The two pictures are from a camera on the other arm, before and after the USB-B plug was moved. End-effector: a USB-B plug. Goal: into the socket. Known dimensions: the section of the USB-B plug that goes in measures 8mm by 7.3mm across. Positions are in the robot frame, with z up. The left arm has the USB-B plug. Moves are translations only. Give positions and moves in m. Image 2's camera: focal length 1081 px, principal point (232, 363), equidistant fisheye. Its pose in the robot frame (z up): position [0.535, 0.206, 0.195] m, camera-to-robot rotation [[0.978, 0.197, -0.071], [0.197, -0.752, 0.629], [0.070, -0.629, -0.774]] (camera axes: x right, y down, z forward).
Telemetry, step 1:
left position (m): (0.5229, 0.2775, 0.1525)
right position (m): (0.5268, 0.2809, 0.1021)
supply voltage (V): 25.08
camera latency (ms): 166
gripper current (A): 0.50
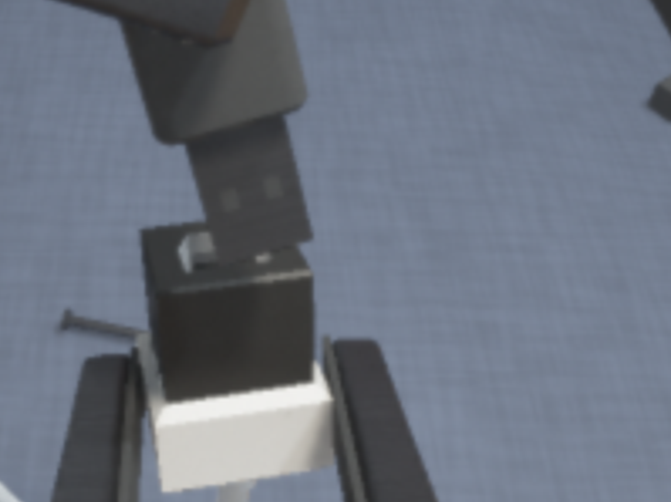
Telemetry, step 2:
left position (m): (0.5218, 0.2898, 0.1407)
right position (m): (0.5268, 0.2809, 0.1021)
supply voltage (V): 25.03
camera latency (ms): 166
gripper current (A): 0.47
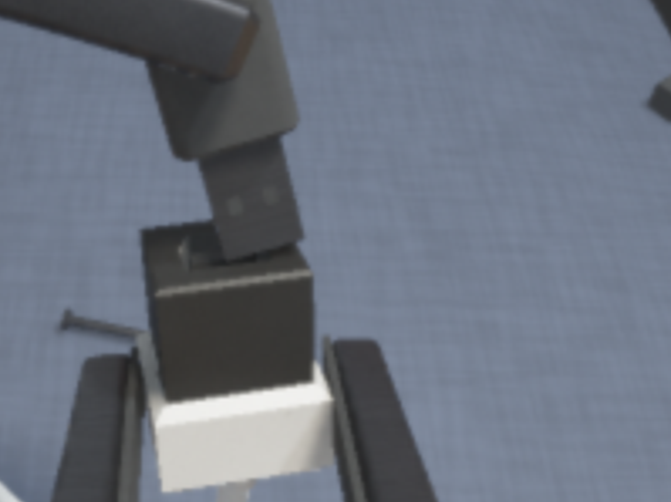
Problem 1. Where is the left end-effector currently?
(0.5218, 0.2898, 0.1407)

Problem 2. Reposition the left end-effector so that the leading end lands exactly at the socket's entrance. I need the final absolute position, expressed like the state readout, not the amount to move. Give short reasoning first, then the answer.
Now at (0.5218, 0.2898, 0.1407)
Move by (-0.0035, -0.0015, -0.0011)
x: 0.5218 - 0.0035 = 0.5183
y: 0.2898 - 0.0015 = 0.2883
z: 0.1407 - 0.0011 = 0.1396
Answer: (0.5183, 0.2883, 0.1396)
